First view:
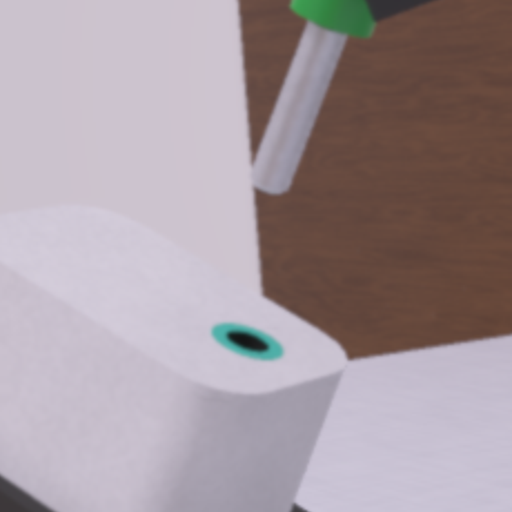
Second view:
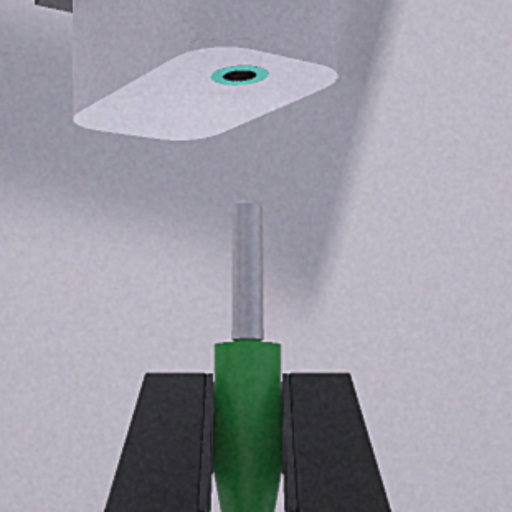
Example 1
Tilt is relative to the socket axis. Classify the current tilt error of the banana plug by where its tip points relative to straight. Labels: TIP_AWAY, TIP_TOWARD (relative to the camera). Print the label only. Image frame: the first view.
TIP_TOWARD
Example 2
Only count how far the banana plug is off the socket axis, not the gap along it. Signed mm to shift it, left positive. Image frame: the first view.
-3.5 mm
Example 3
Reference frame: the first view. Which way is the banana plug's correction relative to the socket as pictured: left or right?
Right
